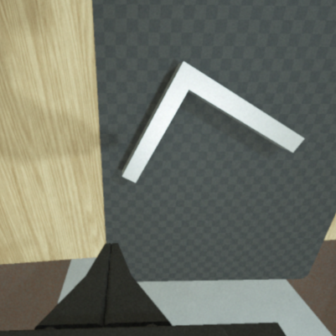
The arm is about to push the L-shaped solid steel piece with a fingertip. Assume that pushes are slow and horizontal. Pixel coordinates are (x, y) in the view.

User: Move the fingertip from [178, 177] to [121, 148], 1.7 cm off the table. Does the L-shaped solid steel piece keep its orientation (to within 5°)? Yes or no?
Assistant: No
